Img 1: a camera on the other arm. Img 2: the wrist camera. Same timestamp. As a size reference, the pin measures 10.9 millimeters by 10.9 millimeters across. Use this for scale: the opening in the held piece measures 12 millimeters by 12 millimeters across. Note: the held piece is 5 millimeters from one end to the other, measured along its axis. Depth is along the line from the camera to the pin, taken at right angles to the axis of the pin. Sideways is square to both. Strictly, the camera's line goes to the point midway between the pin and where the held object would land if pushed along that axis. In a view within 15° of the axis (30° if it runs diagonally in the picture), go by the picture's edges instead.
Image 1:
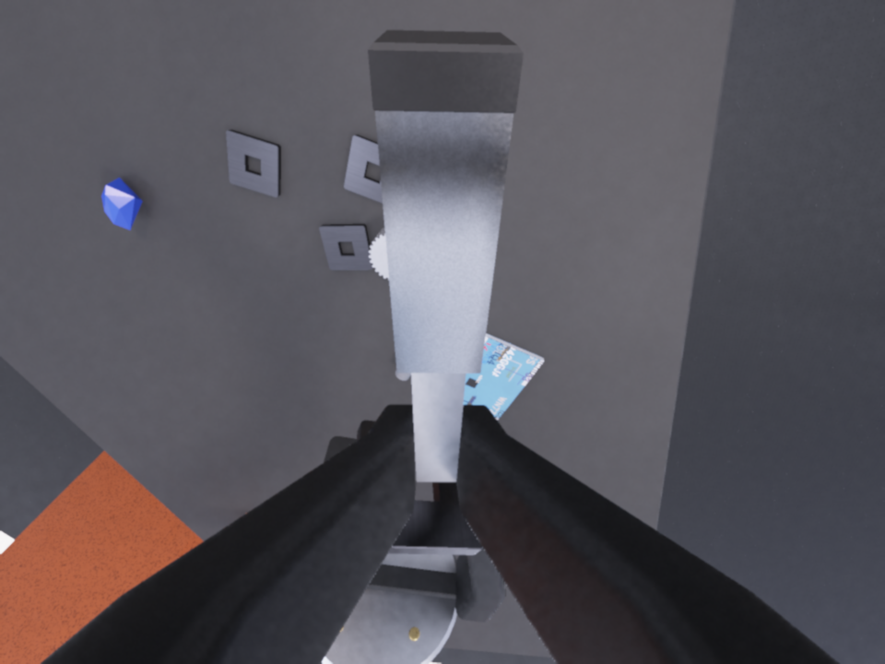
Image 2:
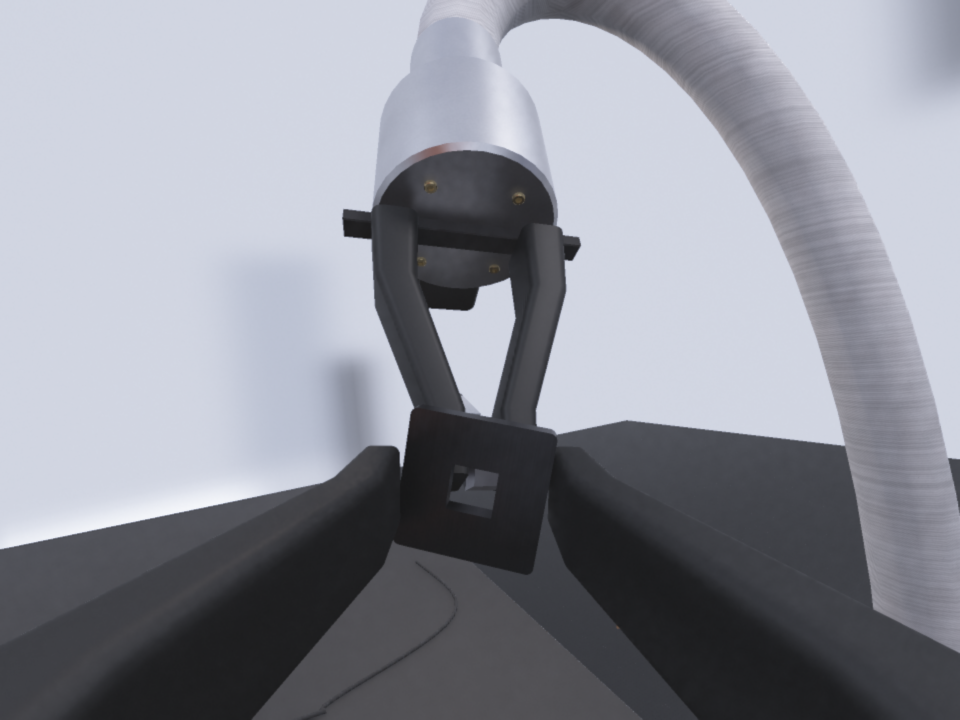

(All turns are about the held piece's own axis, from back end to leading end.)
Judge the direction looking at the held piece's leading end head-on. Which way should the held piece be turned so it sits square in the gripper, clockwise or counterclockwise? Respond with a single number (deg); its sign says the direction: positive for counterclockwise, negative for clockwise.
-9

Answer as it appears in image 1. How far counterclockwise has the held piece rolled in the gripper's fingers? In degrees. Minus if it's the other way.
9

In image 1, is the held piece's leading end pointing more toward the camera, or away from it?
toward

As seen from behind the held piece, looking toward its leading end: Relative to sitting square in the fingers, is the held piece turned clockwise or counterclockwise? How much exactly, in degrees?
clockwise, 9°

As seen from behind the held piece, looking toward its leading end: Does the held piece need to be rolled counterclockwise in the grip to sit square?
yes
